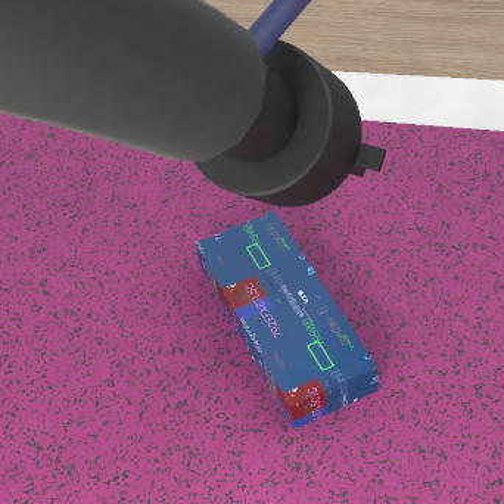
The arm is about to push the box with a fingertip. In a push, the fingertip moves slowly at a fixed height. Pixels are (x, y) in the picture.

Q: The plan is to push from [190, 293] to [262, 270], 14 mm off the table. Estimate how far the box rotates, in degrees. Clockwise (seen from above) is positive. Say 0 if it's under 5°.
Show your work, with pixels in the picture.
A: In the picture, it goes mostly right.
The center of mass is at [283, 314].
The push's line passes above the center of mass.
Pushing right, above the center of mass, turns it clockwise.
Answer: 24
